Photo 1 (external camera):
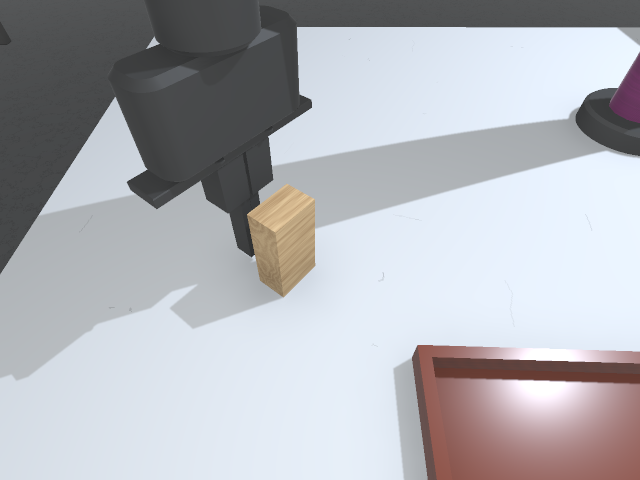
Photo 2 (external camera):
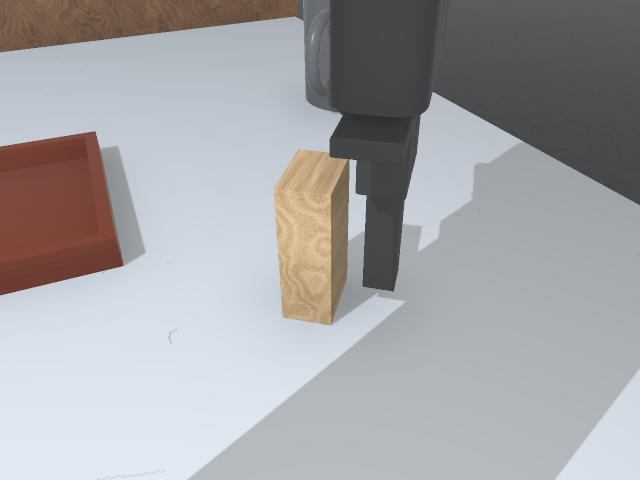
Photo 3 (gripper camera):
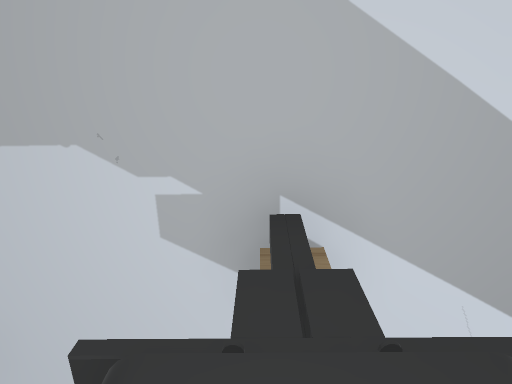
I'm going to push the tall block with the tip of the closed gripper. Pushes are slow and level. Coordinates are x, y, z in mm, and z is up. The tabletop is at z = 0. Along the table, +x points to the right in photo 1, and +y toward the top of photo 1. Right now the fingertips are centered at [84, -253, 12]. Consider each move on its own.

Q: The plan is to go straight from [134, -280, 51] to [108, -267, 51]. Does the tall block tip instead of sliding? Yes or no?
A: Yes

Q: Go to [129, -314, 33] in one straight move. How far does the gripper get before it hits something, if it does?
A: About 10 mm
